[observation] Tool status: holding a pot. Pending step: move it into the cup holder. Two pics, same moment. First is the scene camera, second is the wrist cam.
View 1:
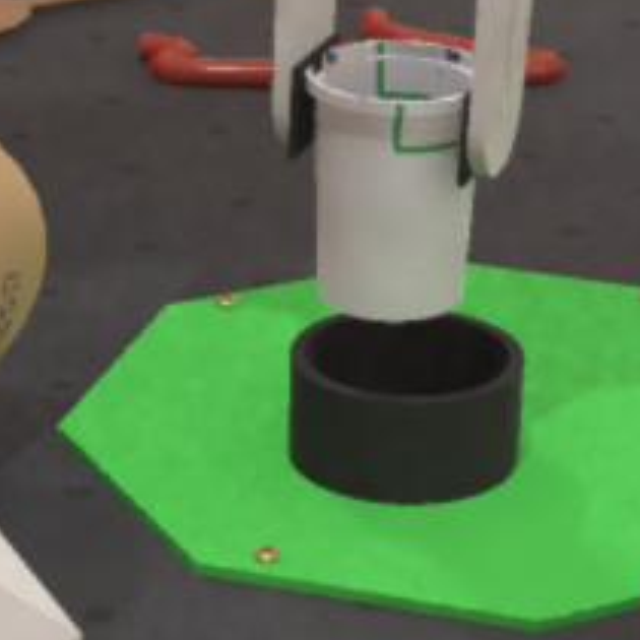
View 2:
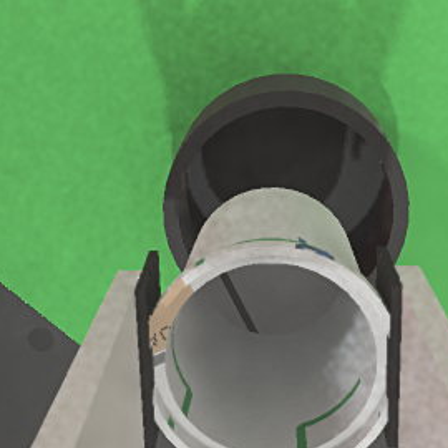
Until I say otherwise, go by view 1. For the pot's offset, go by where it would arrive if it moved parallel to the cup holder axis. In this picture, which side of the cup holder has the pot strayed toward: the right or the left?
It has strayed toward the left.
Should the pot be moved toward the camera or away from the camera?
away from the camera
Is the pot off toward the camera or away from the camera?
toward the camera
